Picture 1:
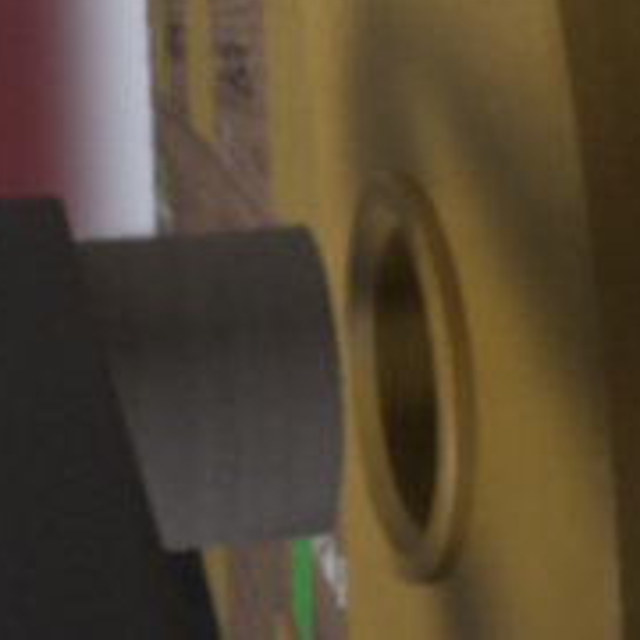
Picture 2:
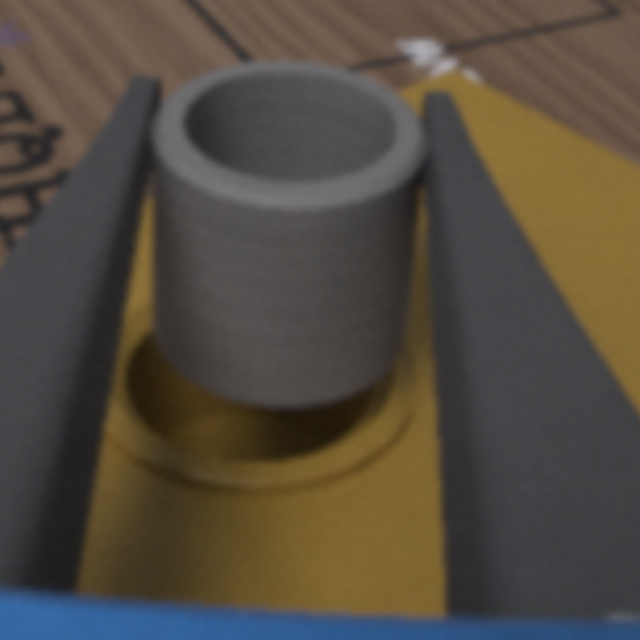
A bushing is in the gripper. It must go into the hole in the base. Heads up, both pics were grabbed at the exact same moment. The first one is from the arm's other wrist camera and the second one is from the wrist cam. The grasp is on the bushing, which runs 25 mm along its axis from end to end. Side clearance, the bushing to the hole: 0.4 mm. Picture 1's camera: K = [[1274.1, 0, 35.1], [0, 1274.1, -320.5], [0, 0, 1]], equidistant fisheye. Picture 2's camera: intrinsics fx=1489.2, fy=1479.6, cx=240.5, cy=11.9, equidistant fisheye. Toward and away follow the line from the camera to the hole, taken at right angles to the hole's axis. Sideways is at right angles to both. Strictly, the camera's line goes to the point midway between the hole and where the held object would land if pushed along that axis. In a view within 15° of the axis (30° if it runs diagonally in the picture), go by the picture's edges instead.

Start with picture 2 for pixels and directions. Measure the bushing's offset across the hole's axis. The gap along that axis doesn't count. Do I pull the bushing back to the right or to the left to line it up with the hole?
left
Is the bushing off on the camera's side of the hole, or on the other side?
the camera's side
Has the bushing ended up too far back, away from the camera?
No
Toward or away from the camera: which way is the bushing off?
Toward the camera
